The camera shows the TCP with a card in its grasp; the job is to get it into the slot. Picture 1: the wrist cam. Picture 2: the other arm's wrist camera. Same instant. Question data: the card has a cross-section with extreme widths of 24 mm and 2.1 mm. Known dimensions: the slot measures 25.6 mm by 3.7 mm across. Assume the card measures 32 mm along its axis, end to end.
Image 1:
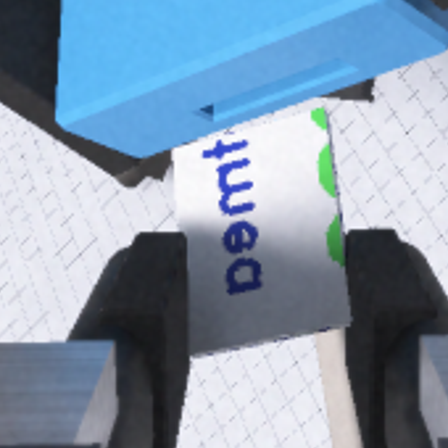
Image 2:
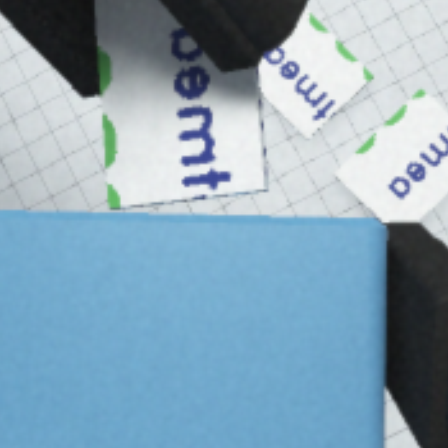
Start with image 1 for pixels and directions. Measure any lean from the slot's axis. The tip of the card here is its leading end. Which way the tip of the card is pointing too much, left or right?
It points too much to the left.
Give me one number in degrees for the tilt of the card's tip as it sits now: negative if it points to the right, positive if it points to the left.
+5°
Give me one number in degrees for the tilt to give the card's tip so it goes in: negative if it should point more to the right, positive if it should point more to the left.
-5°
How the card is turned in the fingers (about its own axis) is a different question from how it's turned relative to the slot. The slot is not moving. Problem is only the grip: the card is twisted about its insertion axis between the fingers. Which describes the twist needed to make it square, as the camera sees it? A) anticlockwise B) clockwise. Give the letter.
B
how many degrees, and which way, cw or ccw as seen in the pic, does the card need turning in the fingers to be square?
22° cw
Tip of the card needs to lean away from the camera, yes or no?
No
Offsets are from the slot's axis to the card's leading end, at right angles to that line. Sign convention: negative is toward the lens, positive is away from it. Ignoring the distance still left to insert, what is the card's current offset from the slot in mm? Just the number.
6.1
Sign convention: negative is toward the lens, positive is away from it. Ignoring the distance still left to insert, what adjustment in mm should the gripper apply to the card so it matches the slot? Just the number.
-6.1
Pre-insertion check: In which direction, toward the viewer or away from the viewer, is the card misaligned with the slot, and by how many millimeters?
Away from the viewer, 6.1 mm
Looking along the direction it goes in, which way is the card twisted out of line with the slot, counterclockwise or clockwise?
It's twisted 17° clockwise out of line.
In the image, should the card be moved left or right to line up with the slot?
Right
